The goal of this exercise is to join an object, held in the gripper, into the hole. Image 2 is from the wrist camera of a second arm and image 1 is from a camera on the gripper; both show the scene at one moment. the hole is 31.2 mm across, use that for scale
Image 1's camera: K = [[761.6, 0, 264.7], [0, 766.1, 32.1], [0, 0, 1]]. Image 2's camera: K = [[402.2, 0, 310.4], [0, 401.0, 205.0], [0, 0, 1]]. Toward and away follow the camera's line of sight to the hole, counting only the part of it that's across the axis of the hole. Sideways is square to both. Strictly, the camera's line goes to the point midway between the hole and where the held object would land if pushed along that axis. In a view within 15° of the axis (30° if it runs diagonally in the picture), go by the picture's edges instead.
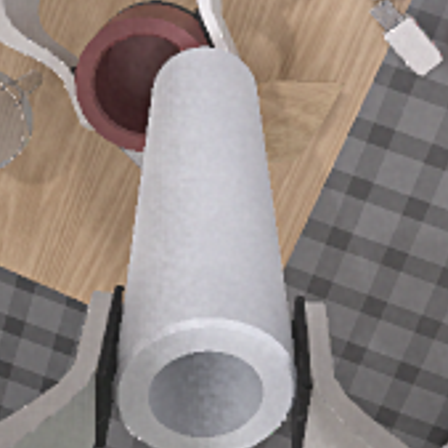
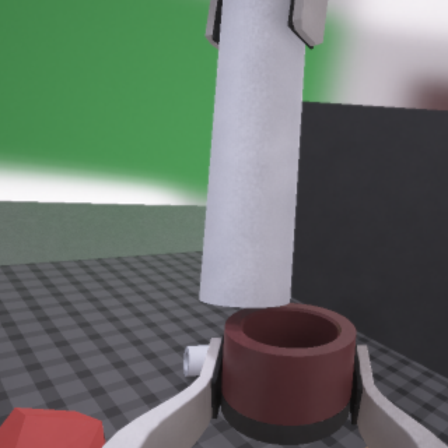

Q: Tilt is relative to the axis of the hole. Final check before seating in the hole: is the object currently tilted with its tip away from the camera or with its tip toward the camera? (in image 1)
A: It is tilted with its tip 7° toward the camera.
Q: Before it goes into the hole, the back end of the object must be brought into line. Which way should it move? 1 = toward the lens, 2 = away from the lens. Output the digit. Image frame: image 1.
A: 1
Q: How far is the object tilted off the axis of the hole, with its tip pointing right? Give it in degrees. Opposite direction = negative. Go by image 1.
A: -8
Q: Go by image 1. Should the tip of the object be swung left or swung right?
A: It should be swung right.
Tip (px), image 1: [205, 94]
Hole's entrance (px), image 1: [144, 86]
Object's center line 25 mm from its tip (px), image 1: [205, 137]
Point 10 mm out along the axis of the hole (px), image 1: [139, 96]
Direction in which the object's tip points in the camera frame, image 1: [-0.07, -0.38, 0.92]
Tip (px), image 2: [245, 299]
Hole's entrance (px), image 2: [291, 325]
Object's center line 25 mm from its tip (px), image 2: [250, 227]
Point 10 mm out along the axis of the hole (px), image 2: [293, 295]
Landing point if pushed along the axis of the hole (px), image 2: [244, 312]
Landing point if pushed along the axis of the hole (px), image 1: [206, 90]
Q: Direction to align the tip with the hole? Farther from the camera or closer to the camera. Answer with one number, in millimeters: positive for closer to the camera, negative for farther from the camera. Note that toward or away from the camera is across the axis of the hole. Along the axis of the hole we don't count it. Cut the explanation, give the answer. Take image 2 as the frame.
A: 9.9
